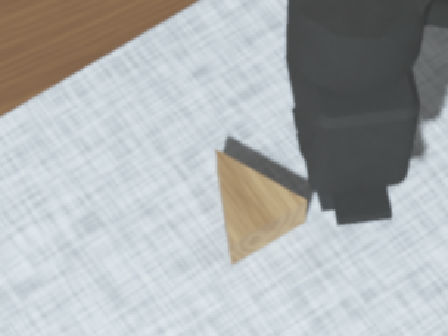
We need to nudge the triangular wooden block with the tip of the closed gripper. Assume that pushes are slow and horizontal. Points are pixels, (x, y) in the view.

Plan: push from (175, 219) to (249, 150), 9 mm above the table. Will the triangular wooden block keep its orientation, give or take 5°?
No.
